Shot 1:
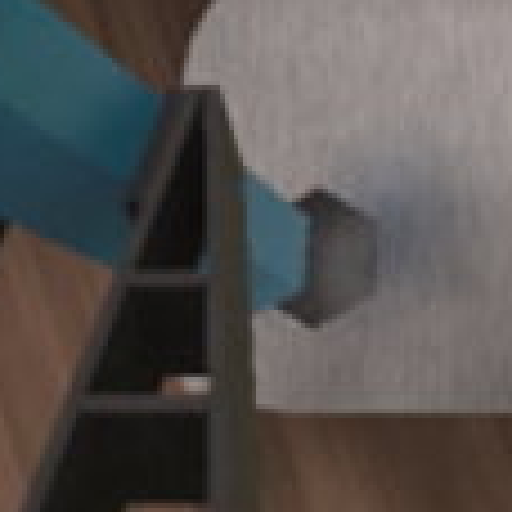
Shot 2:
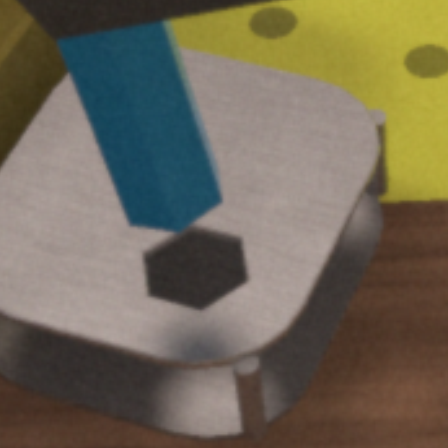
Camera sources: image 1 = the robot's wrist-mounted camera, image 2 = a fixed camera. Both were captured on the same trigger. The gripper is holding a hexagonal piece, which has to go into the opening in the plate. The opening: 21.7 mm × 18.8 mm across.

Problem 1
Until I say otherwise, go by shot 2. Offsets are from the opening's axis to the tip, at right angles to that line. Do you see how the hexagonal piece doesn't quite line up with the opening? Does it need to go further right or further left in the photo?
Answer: It needs to go further right.

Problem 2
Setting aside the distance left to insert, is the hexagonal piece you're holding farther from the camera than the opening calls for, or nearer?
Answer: Nearer

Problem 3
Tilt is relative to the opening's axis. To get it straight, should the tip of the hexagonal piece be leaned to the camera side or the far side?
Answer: Lean it 4° to the far side.

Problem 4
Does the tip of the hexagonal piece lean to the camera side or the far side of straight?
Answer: It leans to the camera side, by 4°.

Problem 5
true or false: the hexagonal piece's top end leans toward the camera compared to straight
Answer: false

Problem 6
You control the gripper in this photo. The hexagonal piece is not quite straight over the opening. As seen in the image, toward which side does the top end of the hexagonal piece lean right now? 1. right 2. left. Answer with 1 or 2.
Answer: 2

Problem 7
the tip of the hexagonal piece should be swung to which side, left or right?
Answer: left

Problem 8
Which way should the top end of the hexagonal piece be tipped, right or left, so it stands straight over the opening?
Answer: It should be tipped right.
